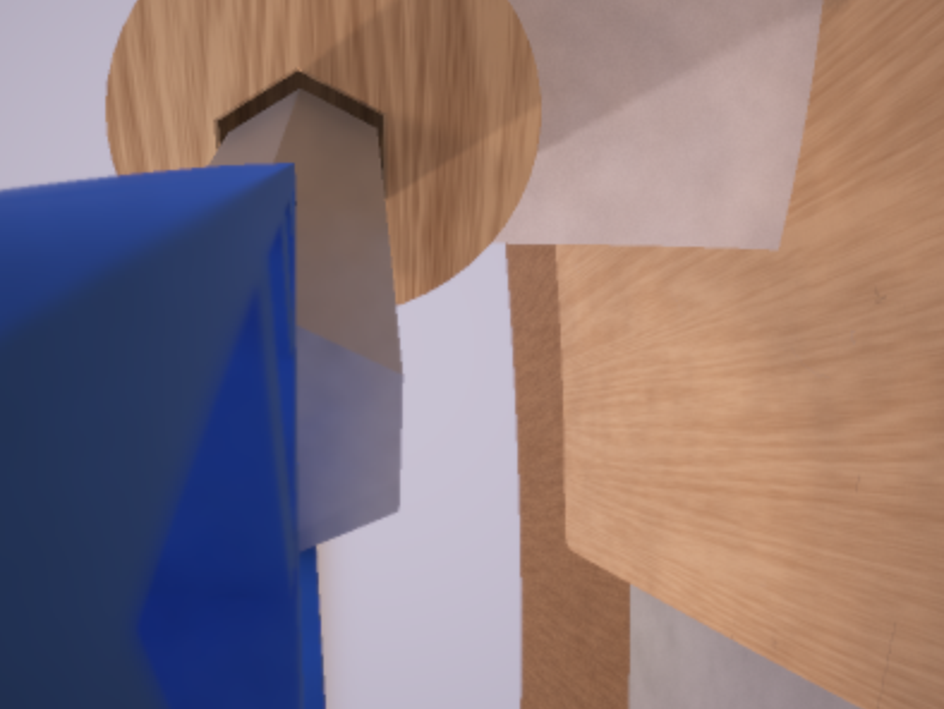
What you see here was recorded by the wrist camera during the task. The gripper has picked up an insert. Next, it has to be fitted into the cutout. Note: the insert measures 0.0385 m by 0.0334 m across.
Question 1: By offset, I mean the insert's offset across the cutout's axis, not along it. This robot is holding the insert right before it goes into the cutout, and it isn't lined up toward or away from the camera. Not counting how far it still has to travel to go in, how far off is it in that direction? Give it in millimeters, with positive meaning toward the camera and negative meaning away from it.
-1.2 mm

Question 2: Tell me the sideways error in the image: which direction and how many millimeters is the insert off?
Right, 0.9 mm
